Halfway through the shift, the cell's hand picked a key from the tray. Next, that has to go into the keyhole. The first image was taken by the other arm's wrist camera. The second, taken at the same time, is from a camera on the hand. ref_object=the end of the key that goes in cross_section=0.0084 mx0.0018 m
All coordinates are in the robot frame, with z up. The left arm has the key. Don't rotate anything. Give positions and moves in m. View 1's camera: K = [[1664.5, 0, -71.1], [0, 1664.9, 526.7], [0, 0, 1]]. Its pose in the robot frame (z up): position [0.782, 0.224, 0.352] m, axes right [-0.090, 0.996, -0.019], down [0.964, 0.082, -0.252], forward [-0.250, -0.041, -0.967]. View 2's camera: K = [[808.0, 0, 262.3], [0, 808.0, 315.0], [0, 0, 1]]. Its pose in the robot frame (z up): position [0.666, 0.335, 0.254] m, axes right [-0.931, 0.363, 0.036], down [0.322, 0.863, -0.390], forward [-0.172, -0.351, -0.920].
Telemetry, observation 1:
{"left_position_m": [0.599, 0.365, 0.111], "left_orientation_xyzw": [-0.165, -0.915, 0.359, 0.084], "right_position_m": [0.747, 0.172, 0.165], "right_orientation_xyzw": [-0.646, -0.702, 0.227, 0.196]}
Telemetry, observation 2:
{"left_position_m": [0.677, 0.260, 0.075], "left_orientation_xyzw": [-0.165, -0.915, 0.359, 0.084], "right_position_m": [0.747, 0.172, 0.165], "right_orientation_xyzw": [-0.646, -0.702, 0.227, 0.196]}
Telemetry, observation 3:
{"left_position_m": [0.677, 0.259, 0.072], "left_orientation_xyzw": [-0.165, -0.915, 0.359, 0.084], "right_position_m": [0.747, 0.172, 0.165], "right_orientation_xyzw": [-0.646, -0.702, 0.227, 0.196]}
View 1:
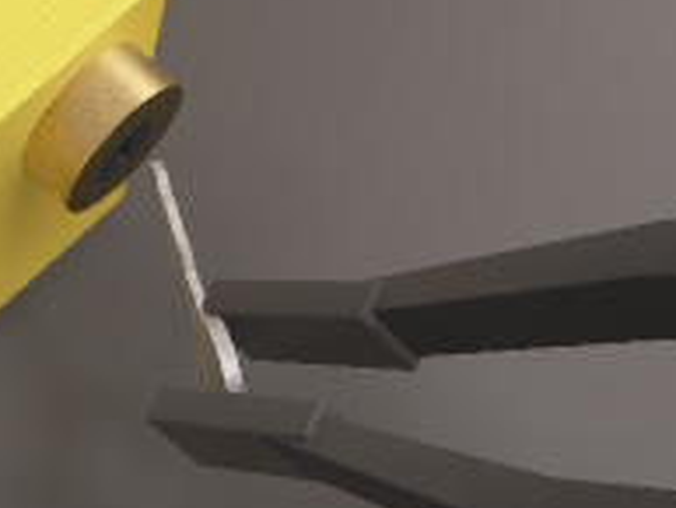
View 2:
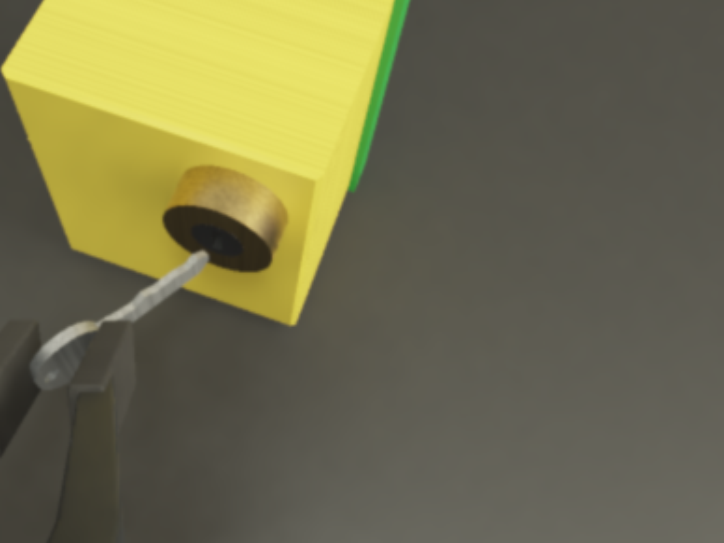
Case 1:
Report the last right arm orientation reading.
[-0.646, -0.702, 0.227, 0.196]

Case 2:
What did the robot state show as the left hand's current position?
[0.677, 0.259, 0.072]

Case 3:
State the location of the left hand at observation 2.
[0.677, 0.260, 0.075]
